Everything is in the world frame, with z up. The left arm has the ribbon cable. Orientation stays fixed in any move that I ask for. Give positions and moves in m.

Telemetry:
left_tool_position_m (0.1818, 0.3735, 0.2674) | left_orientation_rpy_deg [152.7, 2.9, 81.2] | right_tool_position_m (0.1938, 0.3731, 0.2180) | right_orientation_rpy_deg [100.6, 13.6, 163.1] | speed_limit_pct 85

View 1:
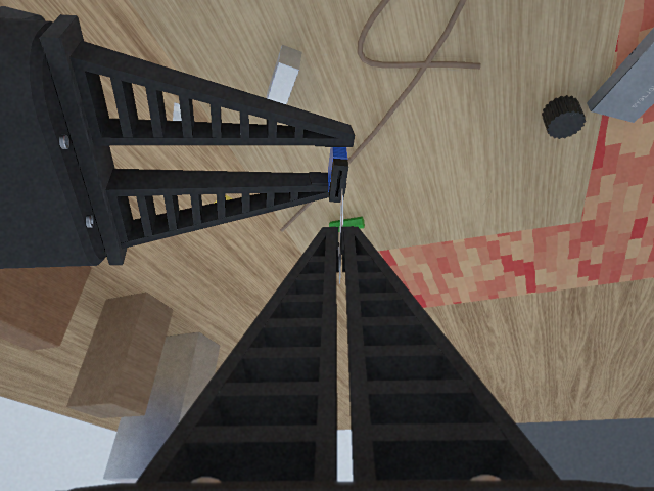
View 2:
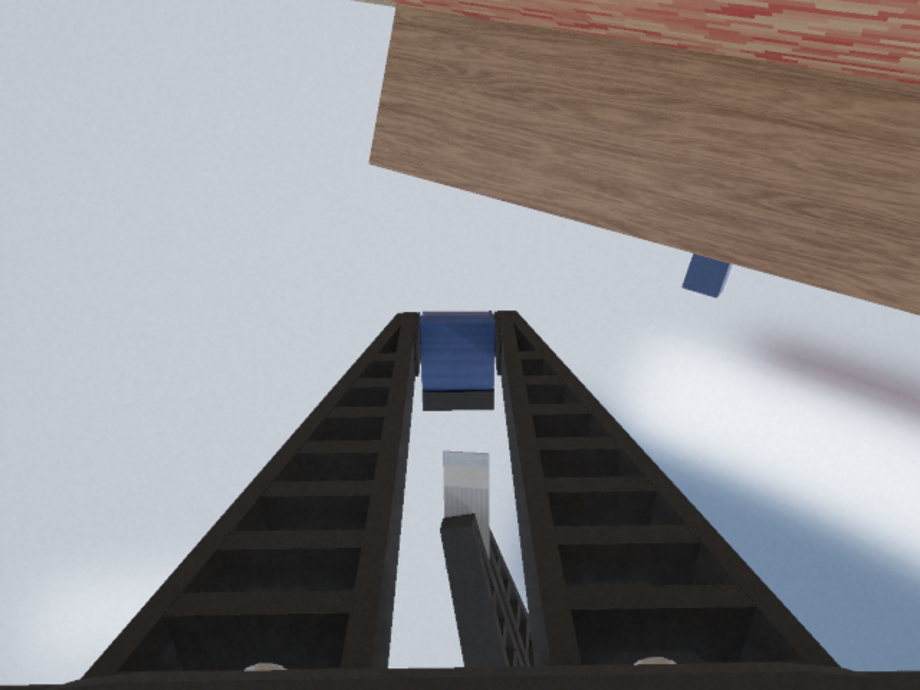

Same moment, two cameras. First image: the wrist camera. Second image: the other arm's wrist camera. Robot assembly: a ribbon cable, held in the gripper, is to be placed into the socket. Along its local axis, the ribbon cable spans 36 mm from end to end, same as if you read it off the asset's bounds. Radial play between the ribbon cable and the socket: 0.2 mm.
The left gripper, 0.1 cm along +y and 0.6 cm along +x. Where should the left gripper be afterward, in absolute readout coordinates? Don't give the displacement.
(0.1878, 0.3745, 0.2674)
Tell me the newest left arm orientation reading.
[152.7, 2.9, 81.2]
